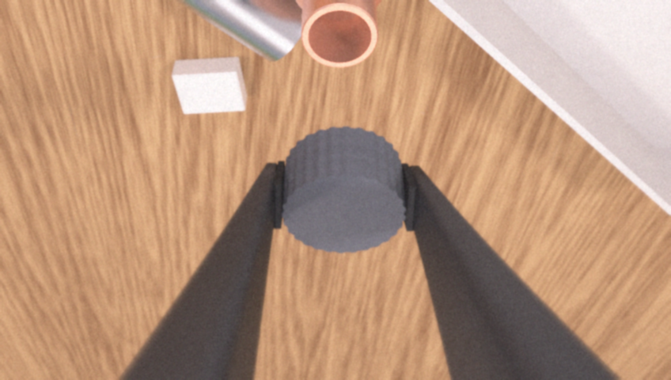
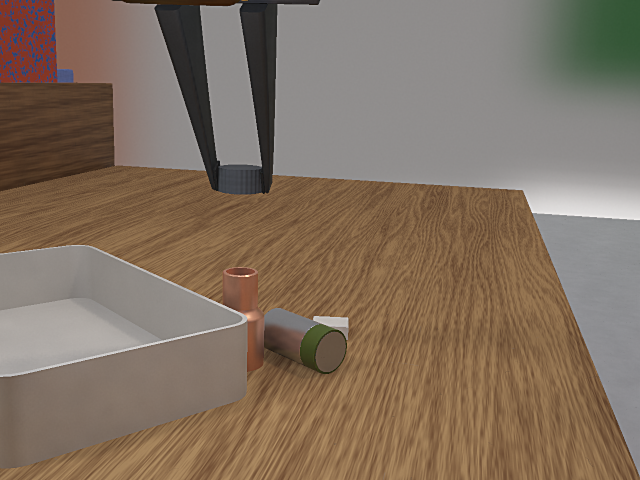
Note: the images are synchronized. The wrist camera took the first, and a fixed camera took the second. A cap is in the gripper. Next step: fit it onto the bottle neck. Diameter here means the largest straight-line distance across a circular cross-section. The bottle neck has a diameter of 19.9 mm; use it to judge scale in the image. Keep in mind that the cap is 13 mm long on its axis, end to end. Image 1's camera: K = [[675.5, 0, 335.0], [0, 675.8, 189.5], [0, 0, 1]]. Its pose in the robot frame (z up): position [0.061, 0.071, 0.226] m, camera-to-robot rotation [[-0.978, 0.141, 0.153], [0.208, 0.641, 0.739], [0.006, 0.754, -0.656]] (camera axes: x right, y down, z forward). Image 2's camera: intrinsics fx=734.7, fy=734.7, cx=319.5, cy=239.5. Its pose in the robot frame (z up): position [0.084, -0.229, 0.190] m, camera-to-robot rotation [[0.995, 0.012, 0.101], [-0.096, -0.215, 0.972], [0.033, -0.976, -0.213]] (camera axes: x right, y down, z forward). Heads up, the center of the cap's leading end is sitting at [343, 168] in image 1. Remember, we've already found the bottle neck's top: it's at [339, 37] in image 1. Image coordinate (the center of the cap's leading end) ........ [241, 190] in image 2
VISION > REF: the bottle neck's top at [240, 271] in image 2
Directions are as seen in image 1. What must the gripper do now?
It's lined up and straight, so guide it straight on.
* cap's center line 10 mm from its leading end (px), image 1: [343, 204]
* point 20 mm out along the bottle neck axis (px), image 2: [240, 236]
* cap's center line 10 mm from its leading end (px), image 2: [241, 172]
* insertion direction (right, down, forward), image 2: [-0.03, 0.98, 0.21]
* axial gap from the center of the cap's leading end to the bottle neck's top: 46 mm
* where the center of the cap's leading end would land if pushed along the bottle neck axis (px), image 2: [240, 271]
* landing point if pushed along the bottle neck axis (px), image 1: [340, 37]
